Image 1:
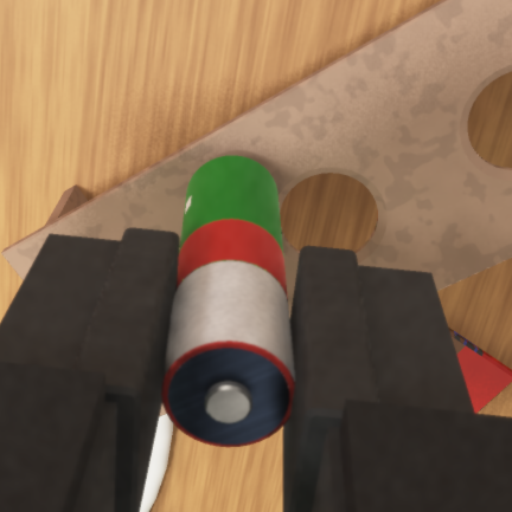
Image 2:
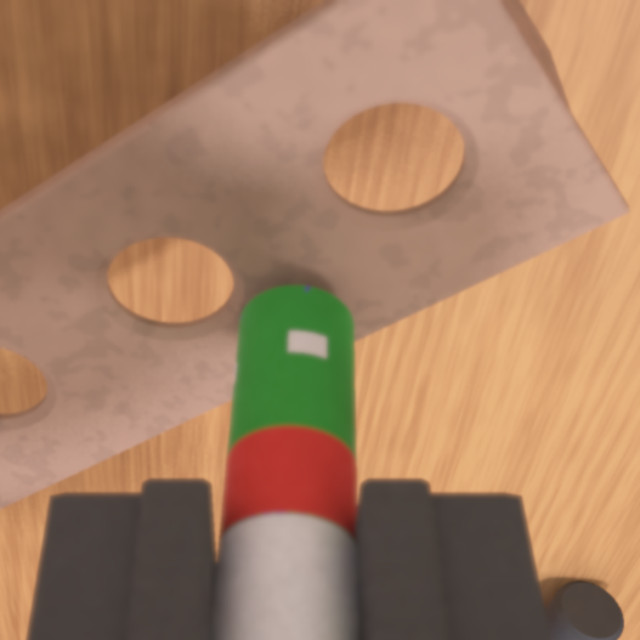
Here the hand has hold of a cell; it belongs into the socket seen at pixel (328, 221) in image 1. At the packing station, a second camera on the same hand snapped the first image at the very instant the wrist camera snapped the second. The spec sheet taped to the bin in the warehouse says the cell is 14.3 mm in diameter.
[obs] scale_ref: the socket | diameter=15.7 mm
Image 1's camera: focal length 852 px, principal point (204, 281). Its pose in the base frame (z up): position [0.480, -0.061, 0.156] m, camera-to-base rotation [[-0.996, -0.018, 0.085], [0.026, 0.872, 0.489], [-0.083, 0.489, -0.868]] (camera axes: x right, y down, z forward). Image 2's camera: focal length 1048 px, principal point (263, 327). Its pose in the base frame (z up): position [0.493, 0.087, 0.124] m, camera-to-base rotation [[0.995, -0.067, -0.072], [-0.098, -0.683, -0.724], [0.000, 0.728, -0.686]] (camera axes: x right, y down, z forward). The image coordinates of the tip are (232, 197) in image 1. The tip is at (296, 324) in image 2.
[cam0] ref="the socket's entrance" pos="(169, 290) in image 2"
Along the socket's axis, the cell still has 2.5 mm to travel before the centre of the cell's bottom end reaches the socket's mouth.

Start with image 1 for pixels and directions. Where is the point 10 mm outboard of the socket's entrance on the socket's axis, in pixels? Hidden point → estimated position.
(331, 249)

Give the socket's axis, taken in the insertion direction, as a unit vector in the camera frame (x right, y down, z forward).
[0.08, -0.49, 0.87]

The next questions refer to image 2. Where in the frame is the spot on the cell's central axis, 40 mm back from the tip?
(285, 616)

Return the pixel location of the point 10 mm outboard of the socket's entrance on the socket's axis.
(164, 350)

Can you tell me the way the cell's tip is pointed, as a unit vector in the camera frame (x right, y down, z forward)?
[0.05, -0.71, 0.70]

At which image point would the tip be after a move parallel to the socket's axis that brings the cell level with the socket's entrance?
(296, 310)

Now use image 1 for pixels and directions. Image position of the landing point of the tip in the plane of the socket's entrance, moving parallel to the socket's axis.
(232, 190)

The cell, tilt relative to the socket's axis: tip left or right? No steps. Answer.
left

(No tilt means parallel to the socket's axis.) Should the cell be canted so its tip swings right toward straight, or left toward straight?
Right

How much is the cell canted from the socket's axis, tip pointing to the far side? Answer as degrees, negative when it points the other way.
-1

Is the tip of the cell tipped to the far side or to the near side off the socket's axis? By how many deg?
near side, 1°

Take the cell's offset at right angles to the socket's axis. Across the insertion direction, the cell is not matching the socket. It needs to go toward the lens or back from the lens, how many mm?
Back from the lens, 5 mm.

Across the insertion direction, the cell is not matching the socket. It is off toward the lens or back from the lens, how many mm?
Toward the lens, 5 mm.

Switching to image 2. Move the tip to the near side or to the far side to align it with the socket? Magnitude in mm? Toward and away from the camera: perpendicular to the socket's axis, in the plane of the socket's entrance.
near side, 3 mm

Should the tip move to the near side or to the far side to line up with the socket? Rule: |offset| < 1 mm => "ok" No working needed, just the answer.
near side
